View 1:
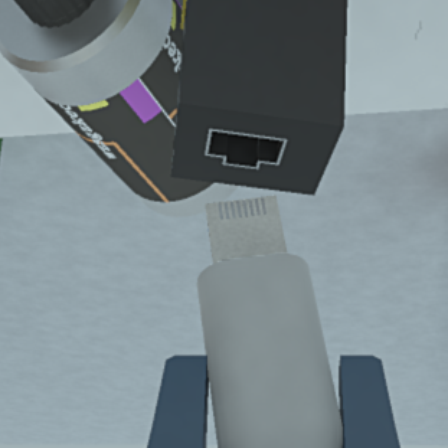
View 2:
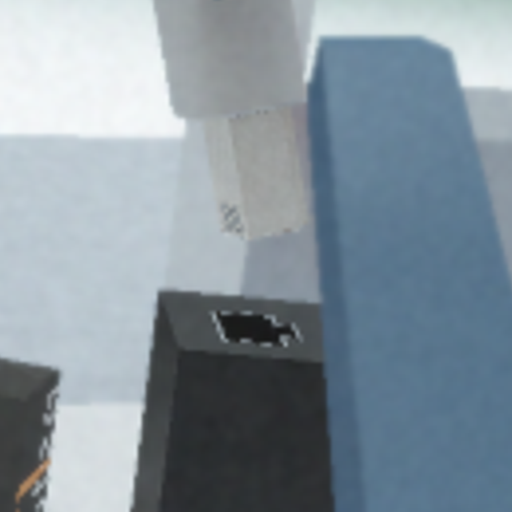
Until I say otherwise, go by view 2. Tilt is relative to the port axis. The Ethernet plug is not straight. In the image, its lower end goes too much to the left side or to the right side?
right
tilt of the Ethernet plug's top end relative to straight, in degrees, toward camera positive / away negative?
-5.8°
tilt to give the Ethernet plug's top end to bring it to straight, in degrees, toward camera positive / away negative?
+5.8°
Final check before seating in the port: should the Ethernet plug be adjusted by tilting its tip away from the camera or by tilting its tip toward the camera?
It should be adjusted by tilting its tip 5.8° away from the camera.
